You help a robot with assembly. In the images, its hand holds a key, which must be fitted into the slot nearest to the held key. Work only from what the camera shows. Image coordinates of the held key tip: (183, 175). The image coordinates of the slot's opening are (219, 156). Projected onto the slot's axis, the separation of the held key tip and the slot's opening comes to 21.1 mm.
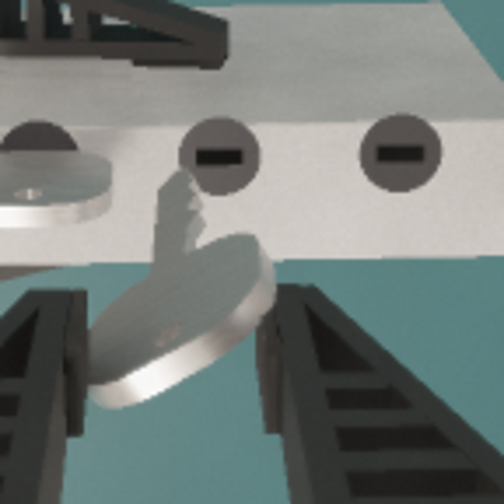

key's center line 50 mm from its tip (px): (175, 341)
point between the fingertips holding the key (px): (172, 326)
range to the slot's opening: 22.9 cm
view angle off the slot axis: 19°
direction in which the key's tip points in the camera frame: [0.03, -0.30, 0.95]
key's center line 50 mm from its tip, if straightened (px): (190, 337)
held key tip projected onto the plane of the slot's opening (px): (181, 127)
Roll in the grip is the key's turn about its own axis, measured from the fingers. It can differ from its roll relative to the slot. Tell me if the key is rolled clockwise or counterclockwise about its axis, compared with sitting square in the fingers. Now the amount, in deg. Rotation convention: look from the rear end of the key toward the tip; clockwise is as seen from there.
counterclockwise, 31°
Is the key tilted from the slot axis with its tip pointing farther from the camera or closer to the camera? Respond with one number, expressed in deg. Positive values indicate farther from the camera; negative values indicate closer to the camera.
0
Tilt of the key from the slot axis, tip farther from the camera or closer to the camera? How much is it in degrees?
0°
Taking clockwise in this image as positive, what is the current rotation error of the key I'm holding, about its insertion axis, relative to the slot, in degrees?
-31°
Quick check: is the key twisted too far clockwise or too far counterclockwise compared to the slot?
counterclockwise
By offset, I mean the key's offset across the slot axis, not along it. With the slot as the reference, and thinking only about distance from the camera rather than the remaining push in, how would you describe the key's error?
Closer to the camera than the target
